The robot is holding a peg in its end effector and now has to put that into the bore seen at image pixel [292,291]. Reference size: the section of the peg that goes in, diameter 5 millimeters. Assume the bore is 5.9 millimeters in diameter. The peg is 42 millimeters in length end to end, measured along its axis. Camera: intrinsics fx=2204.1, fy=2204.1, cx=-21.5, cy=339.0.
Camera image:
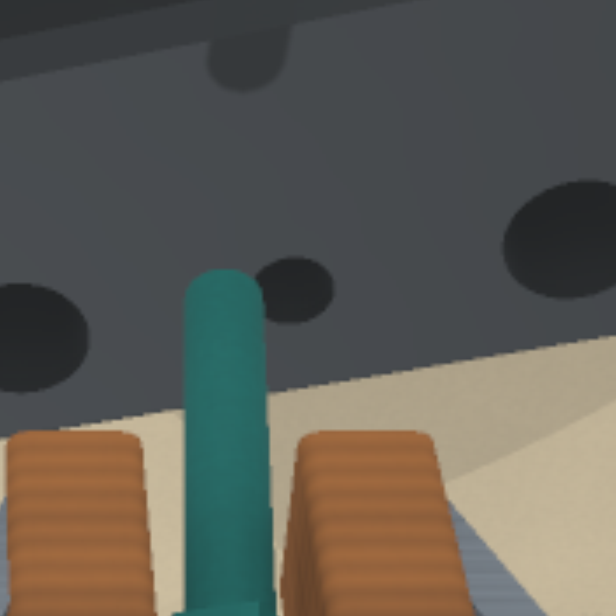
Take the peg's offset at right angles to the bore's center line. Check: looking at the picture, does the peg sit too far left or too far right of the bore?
Too far left
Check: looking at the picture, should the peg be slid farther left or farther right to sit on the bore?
Farther right
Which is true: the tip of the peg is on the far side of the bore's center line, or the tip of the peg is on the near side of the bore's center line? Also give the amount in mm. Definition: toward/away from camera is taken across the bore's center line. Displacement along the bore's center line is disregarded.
Near side, 9.0 mm
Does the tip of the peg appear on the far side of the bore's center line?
No
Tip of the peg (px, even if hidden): [223, 294]
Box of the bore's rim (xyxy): [249, 257, 334, 324]
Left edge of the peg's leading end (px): [195, 297]
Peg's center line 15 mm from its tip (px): [226, 448]
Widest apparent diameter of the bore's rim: 85 px
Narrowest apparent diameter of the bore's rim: 66 px
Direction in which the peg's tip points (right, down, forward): [0.08, -0.61, 0.79]
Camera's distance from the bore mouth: 15.5 cm
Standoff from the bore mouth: 11.0 mm
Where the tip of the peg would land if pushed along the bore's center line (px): [213, 194]
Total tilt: 3°
